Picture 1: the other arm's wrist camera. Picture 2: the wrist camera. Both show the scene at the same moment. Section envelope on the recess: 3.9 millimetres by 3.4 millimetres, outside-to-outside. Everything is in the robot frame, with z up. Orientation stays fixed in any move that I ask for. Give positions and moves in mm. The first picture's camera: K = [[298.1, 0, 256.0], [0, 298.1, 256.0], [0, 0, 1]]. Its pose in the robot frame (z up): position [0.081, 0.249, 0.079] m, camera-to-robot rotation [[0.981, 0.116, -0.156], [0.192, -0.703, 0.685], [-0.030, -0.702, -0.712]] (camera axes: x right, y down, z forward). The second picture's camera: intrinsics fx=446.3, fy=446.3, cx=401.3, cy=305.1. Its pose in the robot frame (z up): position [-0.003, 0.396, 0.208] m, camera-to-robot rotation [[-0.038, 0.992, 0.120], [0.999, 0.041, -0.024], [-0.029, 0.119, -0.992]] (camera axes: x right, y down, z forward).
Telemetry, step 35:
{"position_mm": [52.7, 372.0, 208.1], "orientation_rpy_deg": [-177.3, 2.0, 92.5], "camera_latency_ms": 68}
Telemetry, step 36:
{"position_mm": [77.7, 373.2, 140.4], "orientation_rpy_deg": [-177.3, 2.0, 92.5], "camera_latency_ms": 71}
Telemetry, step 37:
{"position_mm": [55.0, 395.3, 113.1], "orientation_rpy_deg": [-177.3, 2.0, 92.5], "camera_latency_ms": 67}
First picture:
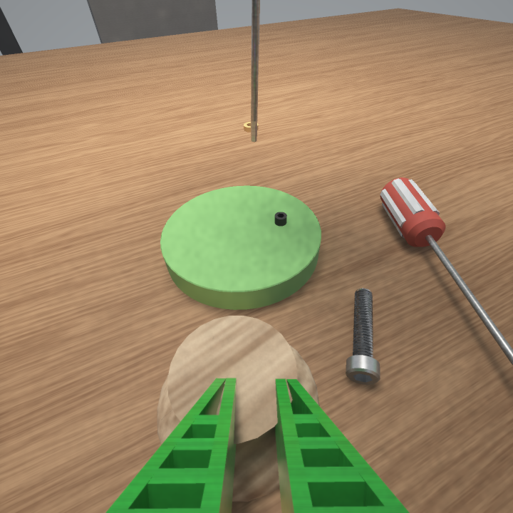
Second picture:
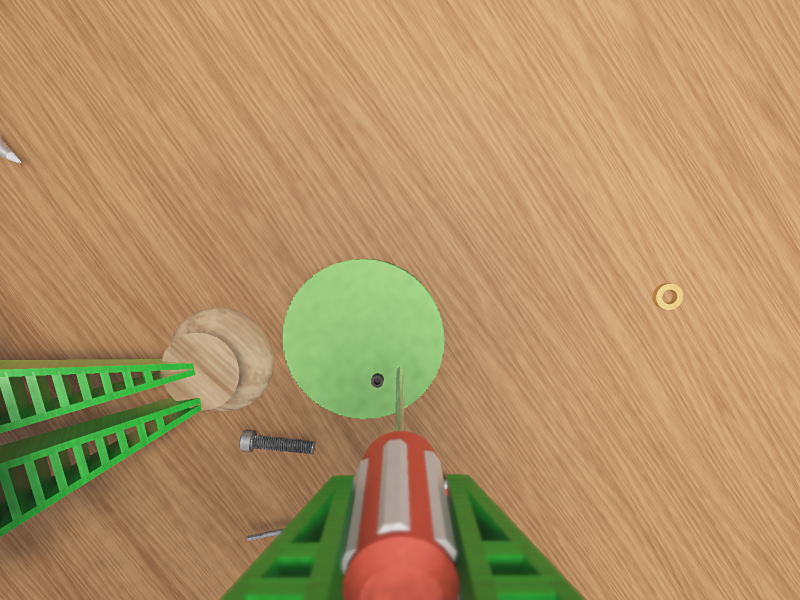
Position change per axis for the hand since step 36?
[-22.7, 22.1, -27.3]
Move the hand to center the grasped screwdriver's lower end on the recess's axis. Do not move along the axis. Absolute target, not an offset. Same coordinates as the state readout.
[71.3, 382.6, 113.1]
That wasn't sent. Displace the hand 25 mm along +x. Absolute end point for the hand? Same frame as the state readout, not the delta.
[80.0, 395.3, 113.1]
